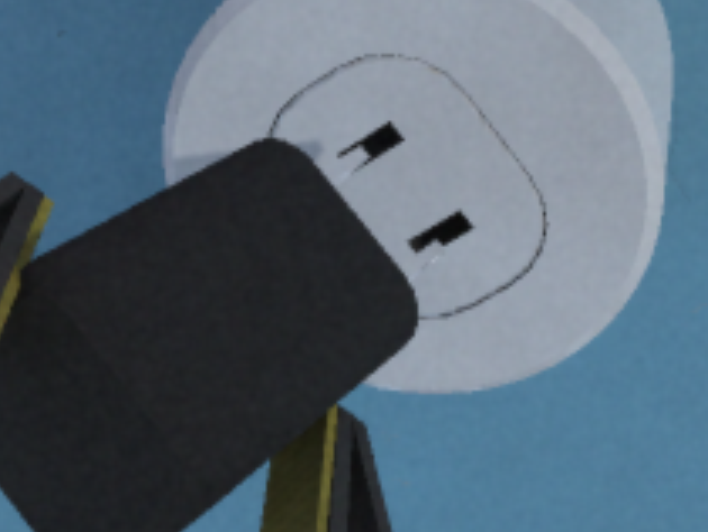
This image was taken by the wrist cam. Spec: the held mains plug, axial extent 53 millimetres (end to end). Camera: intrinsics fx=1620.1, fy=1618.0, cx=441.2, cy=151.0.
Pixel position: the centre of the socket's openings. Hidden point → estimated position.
(405, 191)
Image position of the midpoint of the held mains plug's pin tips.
(386, 212)
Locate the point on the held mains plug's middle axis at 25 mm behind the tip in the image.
(254, 303)
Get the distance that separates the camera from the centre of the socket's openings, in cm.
17.7 cm
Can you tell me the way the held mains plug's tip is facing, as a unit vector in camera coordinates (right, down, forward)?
[0.47, -0.31, 0.83]
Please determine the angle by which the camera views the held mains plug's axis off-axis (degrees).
37 deg
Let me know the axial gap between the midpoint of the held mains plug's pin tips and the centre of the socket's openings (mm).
5.7 mm
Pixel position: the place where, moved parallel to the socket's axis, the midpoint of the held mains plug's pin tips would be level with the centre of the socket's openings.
(396, 188)
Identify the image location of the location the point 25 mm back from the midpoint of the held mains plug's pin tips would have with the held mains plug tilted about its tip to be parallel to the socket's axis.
(335, 338)
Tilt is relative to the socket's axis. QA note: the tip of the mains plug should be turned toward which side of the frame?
Left
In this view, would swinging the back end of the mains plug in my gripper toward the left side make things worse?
Yes
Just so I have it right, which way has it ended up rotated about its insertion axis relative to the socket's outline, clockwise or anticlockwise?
Anticlockwise
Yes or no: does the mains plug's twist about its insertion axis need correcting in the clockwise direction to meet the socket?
Yes
